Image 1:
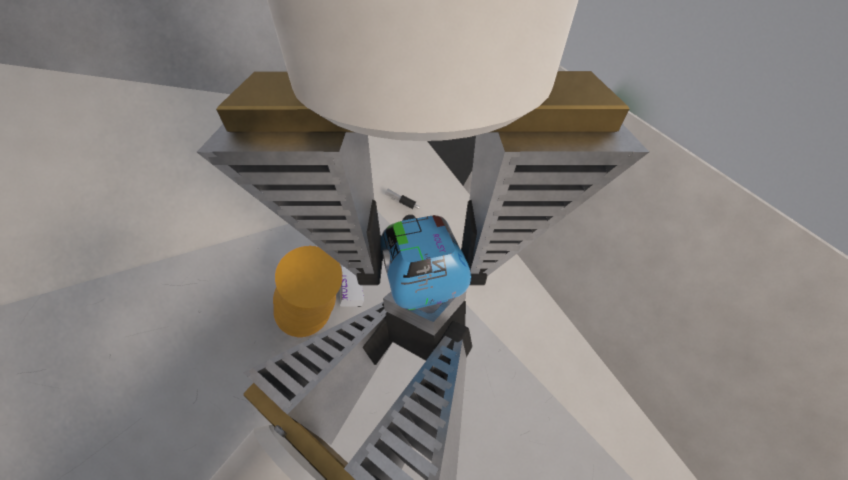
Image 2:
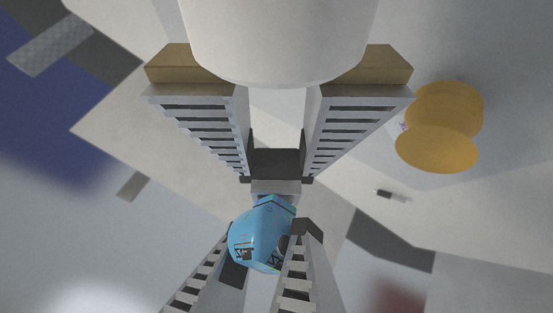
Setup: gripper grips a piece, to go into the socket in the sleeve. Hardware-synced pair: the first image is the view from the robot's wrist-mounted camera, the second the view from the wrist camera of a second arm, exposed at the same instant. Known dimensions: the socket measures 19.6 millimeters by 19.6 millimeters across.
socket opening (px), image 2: (275, 200)
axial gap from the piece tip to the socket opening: 2.6 mm
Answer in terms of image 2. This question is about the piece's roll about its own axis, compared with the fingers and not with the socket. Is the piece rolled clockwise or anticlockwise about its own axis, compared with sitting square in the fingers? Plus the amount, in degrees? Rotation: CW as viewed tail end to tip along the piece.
anticlockwise, 15 degrees
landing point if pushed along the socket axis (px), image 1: (423, 294)
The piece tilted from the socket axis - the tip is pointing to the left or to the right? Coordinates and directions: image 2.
right
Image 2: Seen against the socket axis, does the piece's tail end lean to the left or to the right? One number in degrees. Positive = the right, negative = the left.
-12
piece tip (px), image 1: (422, 289)
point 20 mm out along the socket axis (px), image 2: (275, 238)
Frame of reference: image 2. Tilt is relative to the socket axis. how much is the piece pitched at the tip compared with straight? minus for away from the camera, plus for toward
-11°
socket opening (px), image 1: (425, 291)
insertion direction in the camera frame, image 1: [0.06, 0.86, 0.51]
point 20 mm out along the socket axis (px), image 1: (422, 252)
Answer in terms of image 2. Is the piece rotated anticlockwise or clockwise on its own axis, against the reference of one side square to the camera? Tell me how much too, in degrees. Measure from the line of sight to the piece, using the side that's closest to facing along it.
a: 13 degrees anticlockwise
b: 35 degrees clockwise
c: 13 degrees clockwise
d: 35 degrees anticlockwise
b
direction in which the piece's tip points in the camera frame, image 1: [0.00, 0.68, 0.73]
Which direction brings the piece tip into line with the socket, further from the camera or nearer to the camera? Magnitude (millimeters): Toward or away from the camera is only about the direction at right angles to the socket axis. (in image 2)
further, 1.8 mm
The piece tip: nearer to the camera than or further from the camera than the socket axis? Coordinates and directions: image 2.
nearer
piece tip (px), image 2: (275, 204)
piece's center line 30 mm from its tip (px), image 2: (261, 263)
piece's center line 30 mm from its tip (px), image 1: (423, 240)
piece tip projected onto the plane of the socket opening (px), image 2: (275, 199)
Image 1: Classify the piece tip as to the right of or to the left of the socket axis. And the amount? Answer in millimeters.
left, 0.9 mm
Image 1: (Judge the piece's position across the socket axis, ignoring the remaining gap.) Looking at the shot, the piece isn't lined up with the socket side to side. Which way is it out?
Left
